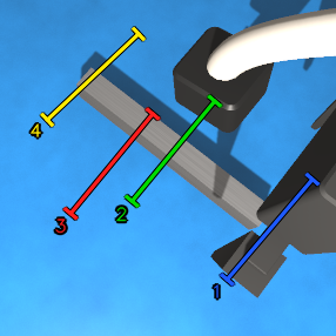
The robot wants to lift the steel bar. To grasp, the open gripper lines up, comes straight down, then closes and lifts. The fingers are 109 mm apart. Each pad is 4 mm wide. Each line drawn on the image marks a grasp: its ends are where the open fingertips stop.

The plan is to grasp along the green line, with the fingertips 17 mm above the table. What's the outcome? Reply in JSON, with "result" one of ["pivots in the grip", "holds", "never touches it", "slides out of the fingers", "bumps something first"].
{"result": "holds"}
